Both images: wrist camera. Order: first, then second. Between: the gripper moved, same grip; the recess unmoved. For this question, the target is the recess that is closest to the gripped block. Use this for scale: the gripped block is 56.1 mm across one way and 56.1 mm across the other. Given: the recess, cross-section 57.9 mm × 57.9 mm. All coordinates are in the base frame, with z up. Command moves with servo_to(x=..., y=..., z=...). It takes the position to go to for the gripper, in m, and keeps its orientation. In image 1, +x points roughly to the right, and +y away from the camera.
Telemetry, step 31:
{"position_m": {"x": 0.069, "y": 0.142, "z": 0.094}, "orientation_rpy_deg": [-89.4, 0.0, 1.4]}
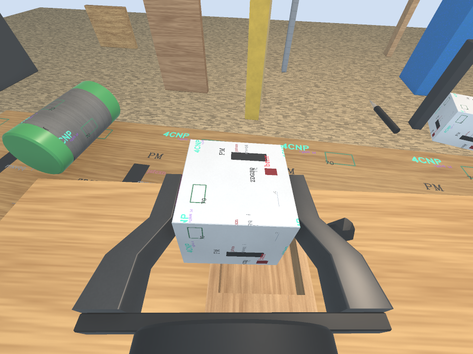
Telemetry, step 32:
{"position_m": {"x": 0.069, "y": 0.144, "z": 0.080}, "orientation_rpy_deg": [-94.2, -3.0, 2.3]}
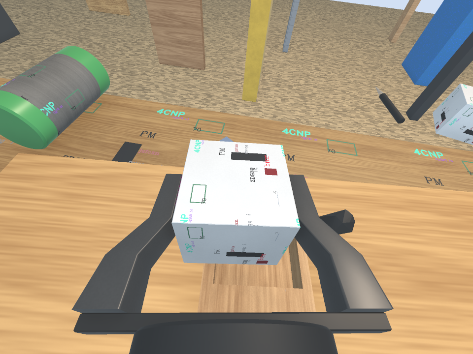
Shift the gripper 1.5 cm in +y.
servo_to(x=0.069, y=0.159, z=0.080)
